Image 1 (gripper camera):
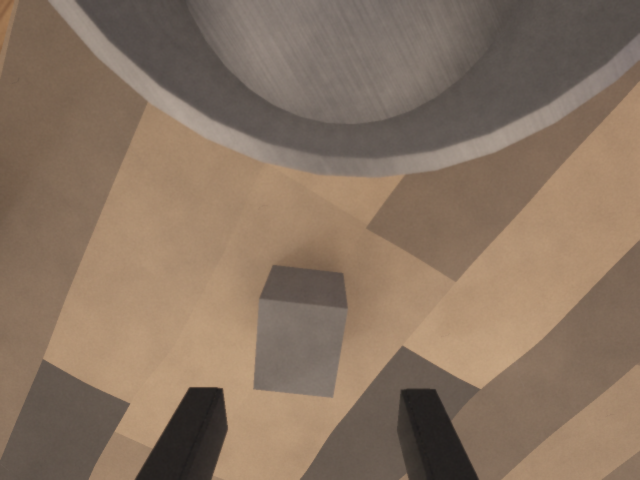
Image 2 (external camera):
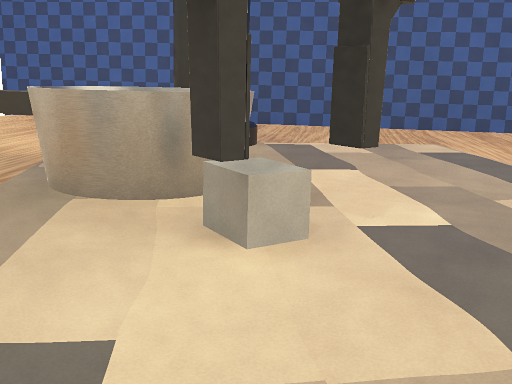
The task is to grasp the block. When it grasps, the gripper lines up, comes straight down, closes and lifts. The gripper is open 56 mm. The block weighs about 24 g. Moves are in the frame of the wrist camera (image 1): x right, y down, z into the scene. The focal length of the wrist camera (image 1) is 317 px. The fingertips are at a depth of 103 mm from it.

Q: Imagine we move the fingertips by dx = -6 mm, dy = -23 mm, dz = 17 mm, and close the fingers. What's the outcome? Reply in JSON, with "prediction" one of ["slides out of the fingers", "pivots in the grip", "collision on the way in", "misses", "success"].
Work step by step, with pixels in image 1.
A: Open fingertips: (222, 323) and (370, 323)
Their height above the table: 11 mm
Way in: clear.
The fingers overlap it by 16 mm from their tips.
Width at the pads: 28 mm
Once gripped, the pads press on it head-on.
Weight: about 24 g
Center of mass: (301, 327), 0 mm horizontally from the middle of where it's gripped
The pads can hold that.
Answer: {"prediction": "success"}
